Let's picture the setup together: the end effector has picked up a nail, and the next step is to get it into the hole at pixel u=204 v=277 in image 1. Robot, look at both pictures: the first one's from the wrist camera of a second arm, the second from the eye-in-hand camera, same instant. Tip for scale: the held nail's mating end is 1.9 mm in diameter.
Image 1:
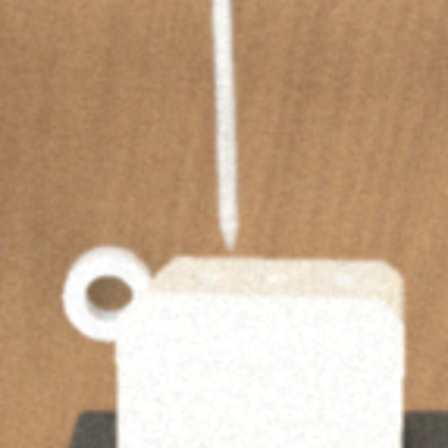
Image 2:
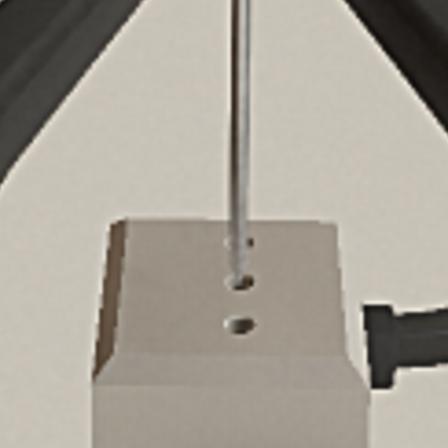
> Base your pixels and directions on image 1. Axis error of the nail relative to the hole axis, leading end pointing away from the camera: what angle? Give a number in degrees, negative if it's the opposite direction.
-0.2
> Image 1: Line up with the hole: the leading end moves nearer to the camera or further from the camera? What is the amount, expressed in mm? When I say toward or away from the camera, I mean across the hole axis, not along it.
0 mm
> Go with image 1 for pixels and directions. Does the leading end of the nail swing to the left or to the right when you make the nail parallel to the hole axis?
left
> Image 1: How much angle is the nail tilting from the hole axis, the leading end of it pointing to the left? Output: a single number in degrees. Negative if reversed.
-2.1
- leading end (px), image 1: [230, 251]
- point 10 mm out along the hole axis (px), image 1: [204, 179]
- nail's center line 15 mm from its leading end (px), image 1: [225, 102]
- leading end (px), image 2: [237, 284]
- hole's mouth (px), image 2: [239, 324]
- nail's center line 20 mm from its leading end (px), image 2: [240, 109]
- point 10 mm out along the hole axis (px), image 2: [240, 236]
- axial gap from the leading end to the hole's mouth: 3 mm
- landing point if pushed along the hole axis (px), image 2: [237, 308]
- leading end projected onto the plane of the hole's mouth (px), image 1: [230, 277]
